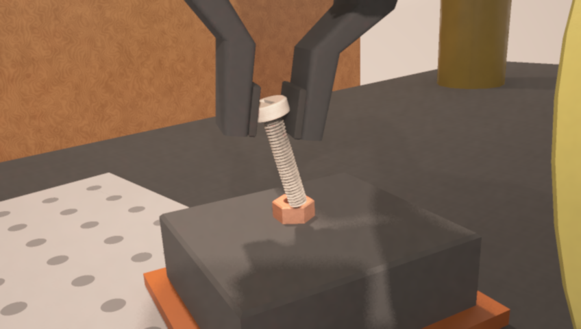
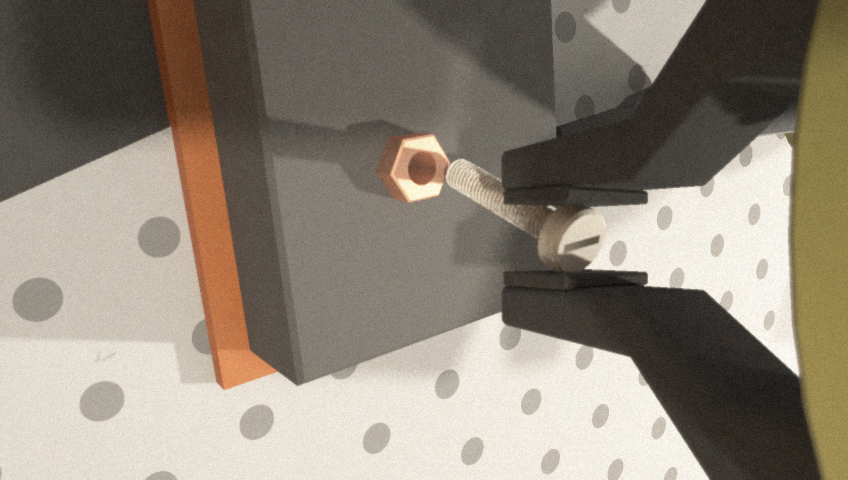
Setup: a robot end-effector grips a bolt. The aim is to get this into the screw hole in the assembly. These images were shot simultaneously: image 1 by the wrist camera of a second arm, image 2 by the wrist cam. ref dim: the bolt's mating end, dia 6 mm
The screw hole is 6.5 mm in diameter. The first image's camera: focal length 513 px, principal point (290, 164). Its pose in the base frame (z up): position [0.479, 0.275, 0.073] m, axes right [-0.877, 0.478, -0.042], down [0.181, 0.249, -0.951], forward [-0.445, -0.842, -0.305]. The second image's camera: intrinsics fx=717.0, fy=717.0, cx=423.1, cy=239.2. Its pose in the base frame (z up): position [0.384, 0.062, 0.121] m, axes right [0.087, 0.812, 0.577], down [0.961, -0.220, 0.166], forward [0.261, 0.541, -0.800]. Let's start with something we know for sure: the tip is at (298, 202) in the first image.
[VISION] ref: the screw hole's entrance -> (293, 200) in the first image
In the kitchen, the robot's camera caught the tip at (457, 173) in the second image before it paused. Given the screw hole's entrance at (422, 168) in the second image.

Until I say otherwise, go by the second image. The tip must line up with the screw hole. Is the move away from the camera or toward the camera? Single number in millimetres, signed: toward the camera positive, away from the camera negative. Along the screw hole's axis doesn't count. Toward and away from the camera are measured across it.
7.1
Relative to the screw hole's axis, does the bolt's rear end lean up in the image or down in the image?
down
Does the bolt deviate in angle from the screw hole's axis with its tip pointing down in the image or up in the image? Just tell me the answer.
up
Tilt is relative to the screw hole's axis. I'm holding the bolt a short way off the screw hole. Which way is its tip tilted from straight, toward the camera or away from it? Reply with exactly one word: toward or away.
toward
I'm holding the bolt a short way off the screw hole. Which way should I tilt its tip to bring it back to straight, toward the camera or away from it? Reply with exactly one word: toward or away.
away
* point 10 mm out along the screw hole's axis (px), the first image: (291, 171)
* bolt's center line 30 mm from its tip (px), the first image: (270, 113)
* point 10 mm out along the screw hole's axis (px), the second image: (454, 173)
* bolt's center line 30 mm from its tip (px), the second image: (565, 234)
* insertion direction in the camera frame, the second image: [-0.58, -0.17, 0.80]
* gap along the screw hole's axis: 1.9 mm
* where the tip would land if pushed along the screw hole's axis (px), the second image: (451, 172)
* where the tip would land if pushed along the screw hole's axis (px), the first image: (298, 208)
